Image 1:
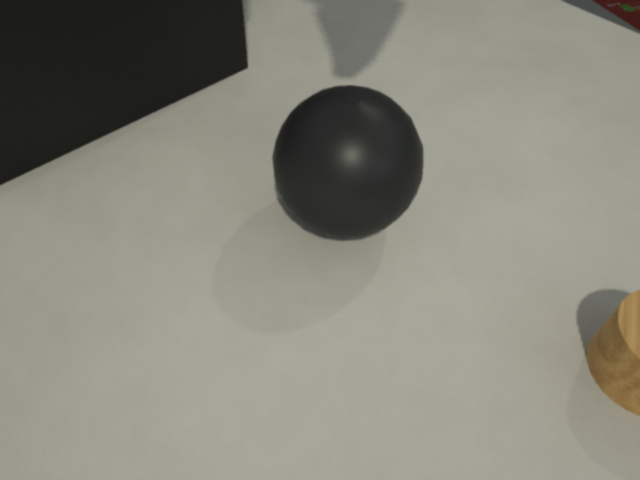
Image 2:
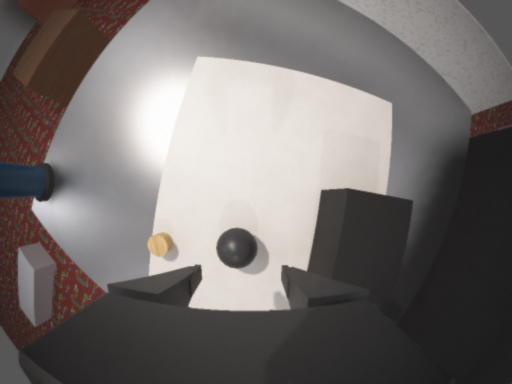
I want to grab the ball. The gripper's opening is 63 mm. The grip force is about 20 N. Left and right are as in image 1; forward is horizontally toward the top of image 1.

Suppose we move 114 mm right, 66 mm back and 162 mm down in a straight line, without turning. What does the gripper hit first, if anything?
The cylinder
